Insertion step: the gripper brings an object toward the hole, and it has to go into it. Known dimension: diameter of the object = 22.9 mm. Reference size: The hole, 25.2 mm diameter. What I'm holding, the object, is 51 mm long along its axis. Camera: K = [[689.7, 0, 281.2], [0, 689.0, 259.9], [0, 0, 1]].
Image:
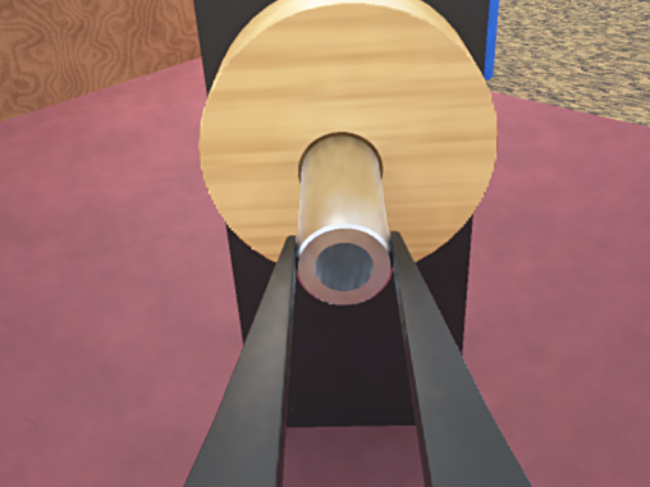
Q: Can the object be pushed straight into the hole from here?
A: Yes. It's lined up and straight, so slide it straight in.
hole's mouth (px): (340, 171)
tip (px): (340, 172)
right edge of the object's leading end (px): (379, 170)
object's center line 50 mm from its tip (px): (344, 264)
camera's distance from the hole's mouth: 20.7 cm
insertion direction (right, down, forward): [0.05, -0.54, 0.84]
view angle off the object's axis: 25.7 deg
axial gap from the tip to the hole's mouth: 0.3 mm
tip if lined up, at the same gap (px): (340, 172)
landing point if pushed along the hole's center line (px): (340, 171)
